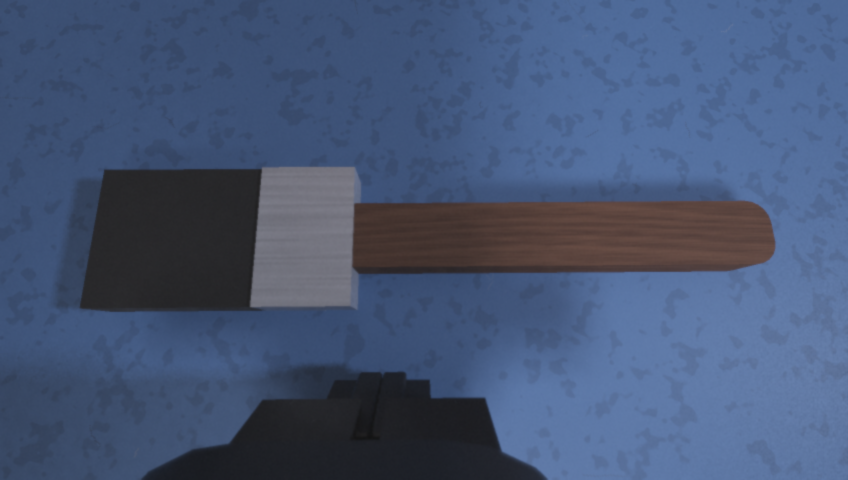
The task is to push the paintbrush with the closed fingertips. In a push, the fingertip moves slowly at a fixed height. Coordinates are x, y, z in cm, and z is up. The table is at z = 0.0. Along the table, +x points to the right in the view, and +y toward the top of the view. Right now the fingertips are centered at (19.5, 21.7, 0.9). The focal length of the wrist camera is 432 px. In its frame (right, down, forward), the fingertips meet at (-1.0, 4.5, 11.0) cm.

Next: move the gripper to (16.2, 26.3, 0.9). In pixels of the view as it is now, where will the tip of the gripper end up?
(271, 238)

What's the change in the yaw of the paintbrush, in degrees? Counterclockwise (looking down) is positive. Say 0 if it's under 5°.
-16
